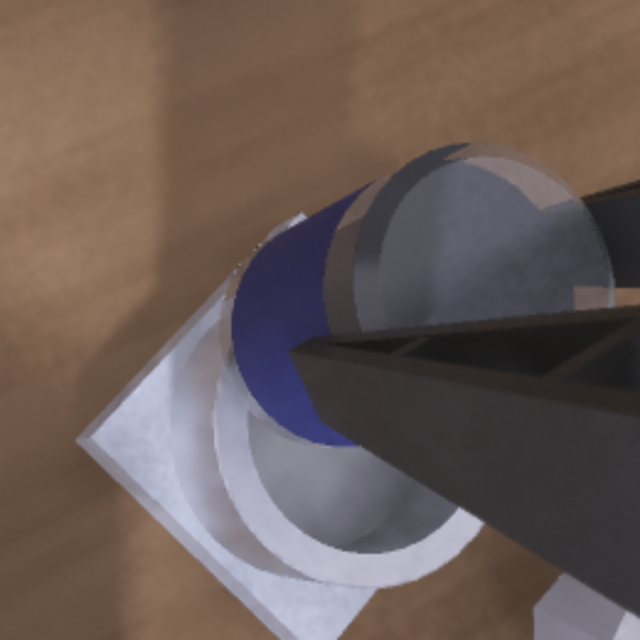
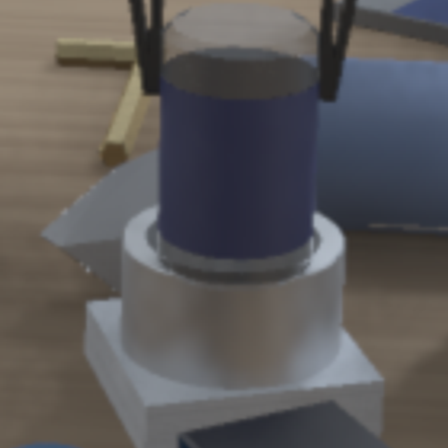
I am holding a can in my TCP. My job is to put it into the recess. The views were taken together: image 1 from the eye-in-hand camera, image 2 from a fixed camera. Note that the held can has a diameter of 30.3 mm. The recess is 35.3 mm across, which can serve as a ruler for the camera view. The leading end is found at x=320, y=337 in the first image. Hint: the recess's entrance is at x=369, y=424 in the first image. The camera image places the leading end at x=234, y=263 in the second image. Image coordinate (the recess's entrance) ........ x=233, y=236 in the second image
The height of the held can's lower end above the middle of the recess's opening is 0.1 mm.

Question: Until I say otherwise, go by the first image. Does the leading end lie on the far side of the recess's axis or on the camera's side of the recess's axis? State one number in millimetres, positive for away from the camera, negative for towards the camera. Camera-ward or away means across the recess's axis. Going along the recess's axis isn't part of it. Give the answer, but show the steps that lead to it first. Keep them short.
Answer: The first image: leading end at x=320, y=337, recess at x=369, y=424
The second image: leading end at x=234, y=263, recess at x=233, y=236
Let g be the gap along the axis, d the offset away from the first image's camera, and s the offset downward in the first image
s ≈ -13.0 mm
In the first image it looks -4.9 mm out along the axis: 0.4 g + 0.91 d + 0.08 s = -4.9
In the second image it looks -5.2 mm out along the axis: 0.92 g + 0.11 d + 0.37 s = -5.2
Solving: g = 0.1 mm, d = -4.3 mm
Answer: -4.3

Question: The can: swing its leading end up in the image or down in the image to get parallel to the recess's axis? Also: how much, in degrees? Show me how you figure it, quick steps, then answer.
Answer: Leading end at x=320, y=337
30 mm back along its center line: x=416, y=307
If it were straight, that would be at x=416, y=307
The difference has a component of 0.0 px up in the image
At about 8.65 px/mm, that's 0.0 / 8.65 = 0.0 mm
Its rear end leans asin(0.0 / 30) = 0° that way
Answer: 0°

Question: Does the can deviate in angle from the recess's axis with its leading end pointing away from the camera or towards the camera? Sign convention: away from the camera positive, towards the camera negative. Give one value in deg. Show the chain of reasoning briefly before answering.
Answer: Leading end at x=320, y=337
30 mm back along its center line: x=416, y=307
If it were straight, that would be at x=416, y=307
The difference has a component of 0.0 px towards the camera
At about 7.8 px/mm, that's 0.0 / 7.8 = 0.0 mm
Its rear end leans asin(0.0 / 30) = 0° that way
Answer: 0
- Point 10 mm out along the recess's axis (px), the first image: x=400, y=420
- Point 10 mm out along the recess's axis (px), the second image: x=234, y=190
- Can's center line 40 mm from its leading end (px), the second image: x=240, y=69
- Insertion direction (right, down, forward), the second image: [-0.02, 0.97, 0.24]
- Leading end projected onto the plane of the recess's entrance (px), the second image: x=234, y=264
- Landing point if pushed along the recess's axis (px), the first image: x=320, y=337

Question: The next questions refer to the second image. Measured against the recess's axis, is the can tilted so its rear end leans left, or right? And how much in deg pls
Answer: 0°
